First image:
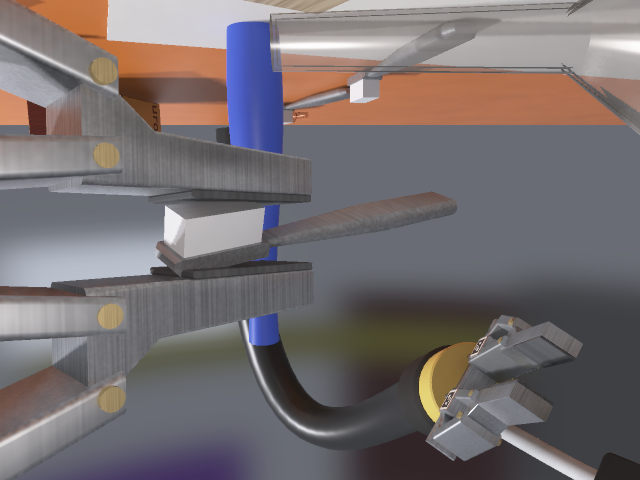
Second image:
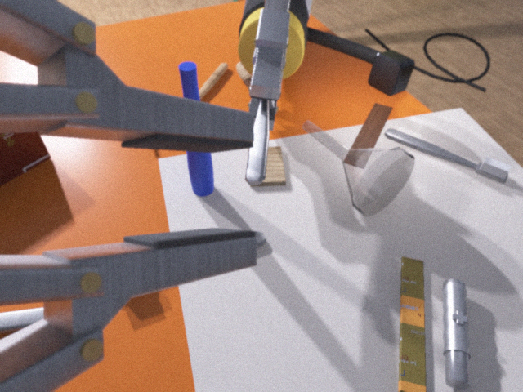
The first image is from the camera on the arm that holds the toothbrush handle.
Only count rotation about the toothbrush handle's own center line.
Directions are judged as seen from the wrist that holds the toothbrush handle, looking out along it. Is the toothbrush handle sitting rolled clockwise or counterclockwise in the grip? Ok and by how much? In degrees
22° clockwise
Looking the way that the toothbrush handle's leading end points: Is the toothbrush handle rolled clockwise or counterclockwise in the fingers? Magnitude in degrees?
22° clockwise
